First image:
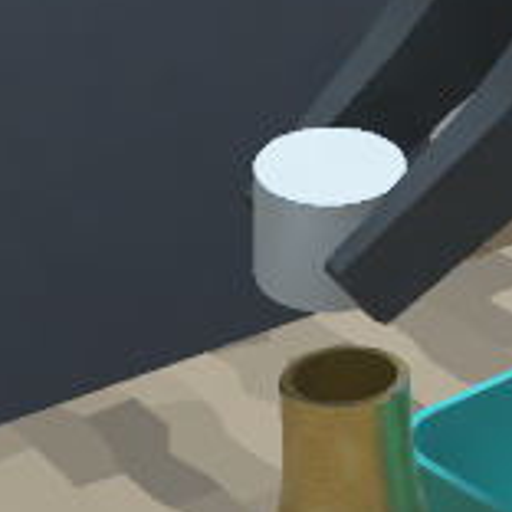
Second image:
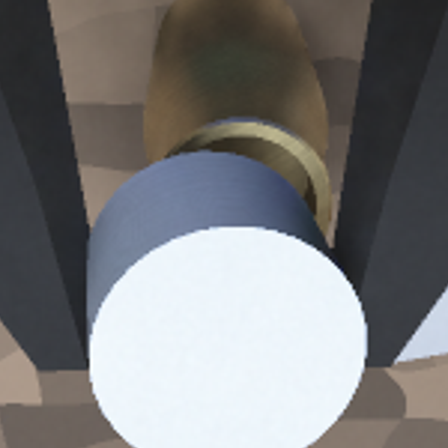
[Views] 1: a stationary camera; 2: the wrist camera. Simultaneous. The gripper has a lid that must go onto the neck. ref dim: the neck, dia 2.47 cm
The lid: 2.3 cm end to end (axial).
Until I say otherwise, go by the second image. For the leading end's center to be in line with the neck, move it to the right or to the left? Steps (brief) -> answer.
Leading end at [203, 265], neck at [241, 209]
Gap along the axis ≈ 19.3 mm
Pushed straight on, it lands at [204, 207]
Its miss has a component of 36.8 px to the left
Scale that way ≈ 7.45 px/mm
Offset = 36.8 / 7.45 = 4.9 mm
Answer: right
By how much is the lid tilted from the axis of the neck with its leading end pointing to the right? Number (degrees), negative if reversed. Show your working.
Leading end at [203, 265]
20 mm back along its center line: [225, 342]
If it were straight, that would be at [203, 343]
The difference has a component of 21.8 px to the right
At about 9.74 px/mm, that's 21.8 / 9.74 = 2.2 mm
Its tail end leans asin(2.2 / 20) = 6° that way, so its leading end points to the left
Answer: -6
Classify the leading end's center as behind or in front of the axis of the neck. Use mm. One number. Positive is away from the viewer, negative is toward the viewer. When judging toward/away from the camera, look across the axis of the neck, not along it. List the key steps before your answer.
The second image: leading end at [203, 265], neck at [241, 209]
The first image: leading end at [329, 272], neck at [344, 376]
Let g be the gap along the axis, d the offset away from the second image's camera, and s the offset to the right in the second image
s ≈ -4.9 mm
In the second image it looks 6.2 mm out along the axis: 0.36 g + 0.93 d + 0.04 s = 6.2
In the first image it looks 19.2 mm out along the axis: 0.88 g - 0.22 d - 0.42 s = 19.2
Solving: g = 19.3 mm, d = -0.6 mm
Answer: -0.6
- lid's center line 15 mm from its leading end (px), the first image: [330, 203]
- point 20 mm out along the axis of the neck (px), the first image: [339, 279]
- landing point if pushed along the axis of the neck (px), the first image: [334, 364]
